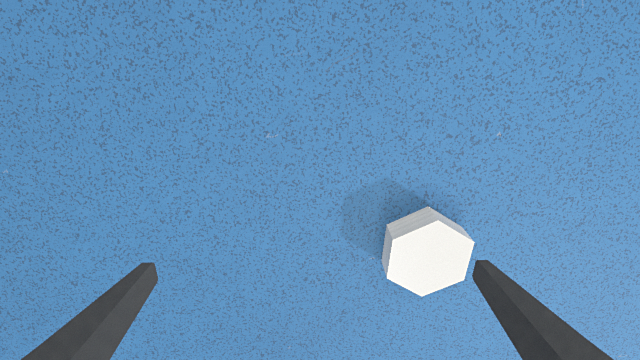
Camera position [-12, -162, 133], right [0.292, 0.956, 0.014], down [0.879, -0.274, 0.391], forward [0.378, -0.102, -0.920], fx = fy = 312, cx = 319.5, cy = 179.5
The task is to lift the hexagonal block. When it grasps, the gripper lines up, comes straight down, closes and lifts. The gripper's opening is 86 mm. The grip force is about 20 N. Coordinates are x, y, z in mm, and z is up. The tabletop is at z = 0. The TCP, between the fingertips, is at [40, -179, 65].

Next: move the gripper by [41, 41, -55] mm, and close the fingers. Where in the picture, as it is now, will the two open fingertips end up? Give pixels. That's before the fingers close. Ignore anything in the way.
[334, 240] and [516, 239]

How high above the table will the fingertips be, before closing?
10 mm

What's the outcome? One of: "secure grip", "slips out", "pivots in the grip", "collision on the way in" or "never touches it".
secure grip

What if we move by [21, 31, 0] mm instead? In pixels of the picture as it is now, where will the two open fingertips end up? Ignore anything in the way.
[292, 300] and [591, 298]

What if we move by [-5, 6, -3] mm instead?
[173, 244] and [487, 242]

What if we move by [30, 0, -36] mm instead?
[232, 269] and [441, 267]

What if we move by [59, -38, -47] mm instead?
[189, 317] and [364, 316]

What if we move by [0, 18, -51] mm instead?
[253, 178] and [461, 178]
